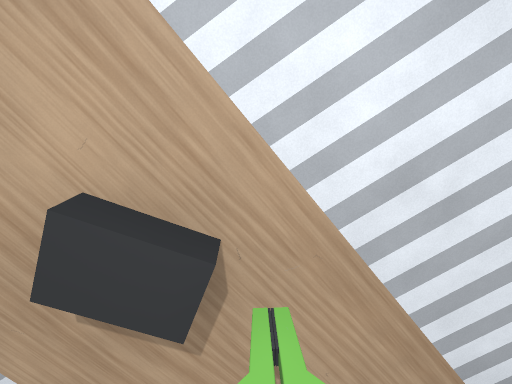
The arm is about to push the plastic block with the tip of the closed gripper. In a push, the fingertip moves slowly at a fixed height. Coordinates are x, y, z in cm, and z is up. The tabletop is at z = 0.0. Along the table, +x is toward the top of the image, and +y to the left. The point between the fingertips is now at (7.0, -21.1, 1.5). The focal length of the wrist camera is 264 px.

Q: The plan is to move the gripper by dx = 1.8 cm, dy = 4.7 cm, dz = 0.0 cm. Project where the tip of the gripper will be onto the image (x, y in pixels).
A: (170, 285)

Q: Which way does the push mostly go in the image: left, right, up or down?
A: left

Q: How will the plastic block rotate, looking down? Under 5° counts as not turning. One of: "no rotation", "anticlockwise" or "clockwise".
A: no rotation

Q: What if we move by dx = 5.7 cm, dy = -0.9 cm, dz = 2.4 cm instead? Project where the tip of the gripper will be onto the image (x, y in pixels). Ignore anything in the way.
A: (307, 230)
